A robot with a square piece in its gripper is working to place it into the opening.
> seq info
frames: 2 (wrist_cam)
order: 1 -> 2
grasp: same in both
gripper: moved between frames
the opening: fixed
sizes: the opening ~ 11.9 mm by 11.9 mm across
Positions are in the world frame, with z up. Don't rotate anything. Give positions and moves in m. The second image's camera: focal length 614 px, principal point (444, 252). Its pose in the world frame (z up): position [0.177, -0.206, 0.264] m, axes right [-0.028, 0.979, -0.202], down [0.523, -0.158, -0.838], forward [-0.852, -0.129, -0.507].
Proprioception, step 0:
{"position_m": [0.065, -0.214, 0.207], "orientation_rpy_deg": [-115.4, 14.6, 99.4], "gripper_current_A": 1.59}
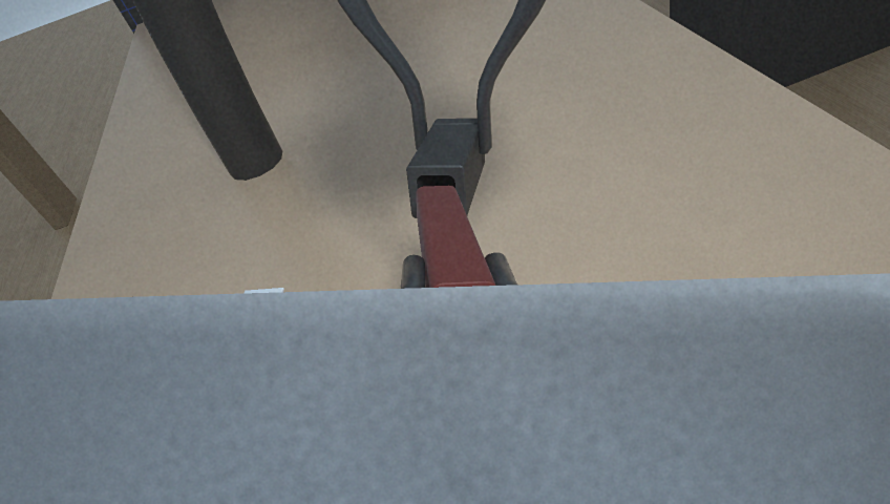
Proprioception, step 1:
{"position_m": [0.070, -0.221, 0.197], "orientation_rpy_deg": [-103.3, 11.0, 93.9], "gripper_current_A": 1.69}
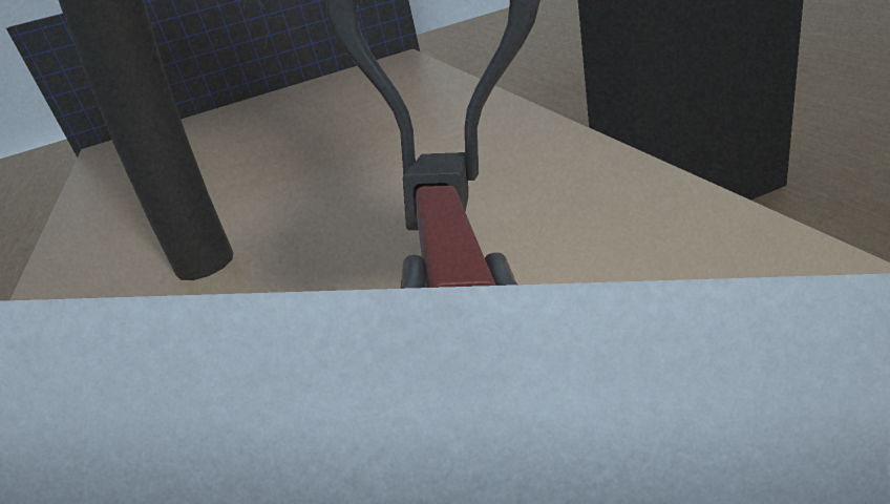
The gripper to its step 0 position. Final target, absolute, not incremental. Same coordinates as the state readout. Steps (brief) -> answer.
Now at [0.070, -0.221, 0.197]
Move by [-0.005, 0.007, 0.010]
x: 0.070 - 0.005 = 0.065
y: -0.221 + 0.007 = -0.214
z: 0.197 + 0.010 = 0.207
Answer: [0.065, -0.214, 0.207]

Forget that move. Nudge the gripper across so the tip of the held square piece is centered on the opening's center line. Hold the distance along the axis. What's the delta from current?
[0.000, -0.003, -0.001]
